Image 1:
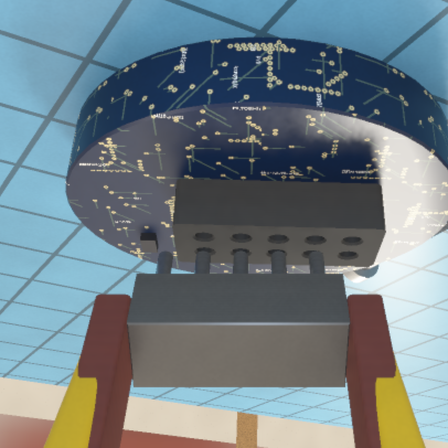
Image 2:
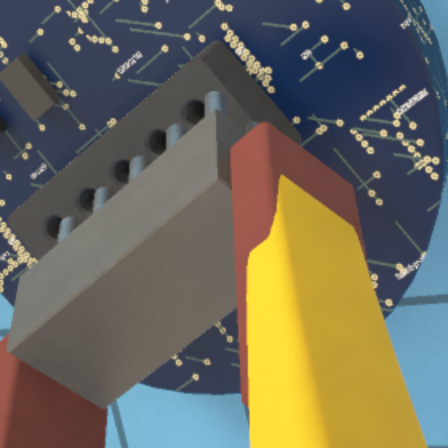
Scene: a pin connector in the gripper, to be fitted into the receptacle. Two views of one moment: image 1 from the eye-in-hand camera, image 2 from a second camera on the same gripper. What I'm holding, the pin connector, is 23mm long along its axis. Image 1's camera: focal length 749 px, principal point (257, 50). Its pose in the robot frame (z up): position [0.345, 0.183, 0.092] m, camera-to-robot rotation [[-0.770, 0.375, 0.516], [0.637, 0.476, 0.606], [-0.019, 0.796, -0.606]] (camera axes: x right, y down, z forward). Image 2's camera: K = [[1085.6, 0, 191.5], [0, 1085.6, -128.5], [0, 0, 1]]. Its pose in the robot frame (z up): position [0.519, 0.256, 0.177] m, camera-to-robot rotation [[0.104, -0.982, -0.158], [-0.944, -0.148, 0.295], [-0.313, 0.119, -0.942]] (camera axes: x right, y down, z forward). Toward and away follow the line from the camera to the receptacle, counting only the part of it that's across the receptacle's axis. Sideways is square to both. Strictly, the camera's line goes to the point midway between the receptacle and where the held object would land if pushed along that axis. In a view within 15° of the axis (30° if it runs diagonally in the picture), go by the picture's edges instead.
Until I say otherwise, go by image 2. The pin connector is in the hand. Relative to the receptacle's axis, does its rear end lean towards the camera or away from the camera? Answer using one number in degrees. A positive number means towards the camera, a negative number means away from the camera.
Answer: -4
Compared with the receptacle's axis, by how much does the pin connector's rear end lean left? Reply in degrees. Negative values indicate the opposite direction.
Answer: -26
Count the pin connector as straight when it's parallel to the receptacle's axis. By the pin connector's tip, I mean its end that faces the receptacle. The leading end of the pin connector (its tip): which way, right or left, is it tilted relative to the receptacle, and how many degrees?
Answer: Left, 26°
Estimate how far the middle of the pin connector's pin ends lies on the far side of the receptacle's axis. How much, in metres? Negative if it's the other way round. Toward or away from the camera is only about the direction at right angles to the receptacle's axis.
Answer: -0.008
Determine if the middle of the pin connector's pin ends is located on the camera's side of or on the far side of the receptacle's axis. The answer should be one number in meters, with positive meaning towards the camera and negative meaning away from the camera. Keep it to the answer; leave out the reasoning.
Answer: 0.008
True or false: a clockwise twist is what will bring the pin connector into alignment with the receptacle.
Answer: True
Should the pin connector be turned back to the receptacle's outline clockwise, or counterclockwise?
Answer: clockwise
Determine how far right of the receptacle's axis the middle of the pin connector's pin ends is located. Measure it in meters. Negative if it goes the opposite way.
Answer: 0.001
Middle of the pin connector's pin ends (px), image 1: (241, 271)
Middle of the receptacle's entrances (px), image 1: (277, 246)
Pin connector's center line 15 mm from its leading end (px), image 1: (239, 325)
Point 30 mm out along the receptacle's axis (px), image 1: (276, 393)
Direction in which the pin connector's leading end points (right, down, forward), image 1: [0.00, -0.45, 0.90]
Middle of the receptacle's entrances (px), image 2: (140, 193)
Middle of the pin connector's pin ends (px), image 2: (161, 178)
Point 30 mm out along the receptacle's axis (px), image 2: (56, 286)
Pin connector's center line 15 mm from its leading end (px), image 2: (158, 256)
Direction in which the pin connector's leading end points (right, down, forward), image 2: [0.00, -0.45, 0.90]
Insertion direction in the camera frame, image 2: [0.31, -0.12, 0.94]
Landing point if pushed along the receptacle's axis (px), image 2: (173, 164)
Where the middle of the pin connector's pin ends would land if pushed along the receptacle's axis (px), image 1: (241, 246)
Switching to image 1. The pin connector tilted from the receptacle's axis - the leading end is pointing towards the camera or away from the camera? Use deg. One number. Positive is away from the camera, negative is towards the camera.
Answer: 26
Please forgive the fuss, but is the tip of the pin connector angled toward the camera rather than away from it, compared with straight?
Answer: No
